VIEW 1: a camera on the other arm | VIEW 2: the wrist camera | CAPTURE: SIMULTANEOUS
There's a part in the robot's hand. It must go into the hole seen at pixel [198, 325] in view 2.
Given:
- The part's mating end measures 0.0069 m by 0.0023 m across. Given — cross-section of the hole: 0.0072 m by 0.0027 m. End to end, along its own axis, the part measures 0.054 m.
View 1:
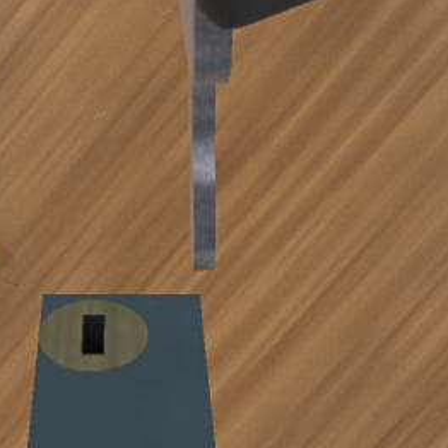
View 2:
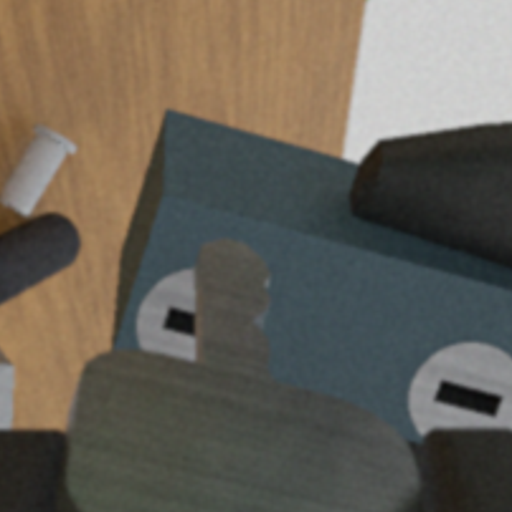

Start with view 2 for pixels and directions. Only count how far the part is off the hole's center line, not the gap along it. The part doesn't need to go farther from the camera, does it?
Yes, it does.
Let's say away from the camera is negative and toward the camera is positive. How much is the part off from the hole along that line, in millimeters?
+12.0 mm
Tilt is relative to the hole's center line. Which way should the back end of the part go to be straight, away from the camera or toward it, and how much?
Toward the camera, 2 degrees.
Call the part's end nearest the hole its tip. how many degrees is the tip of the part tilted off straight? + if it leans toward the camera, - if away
+2°
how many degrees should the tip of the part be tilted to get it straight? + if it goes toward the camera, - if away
-2°
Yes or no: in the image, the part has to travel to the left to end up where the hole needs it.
Yes
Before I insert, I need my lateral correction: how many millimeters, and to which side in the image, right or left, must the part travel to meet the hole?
3.7 mm, left
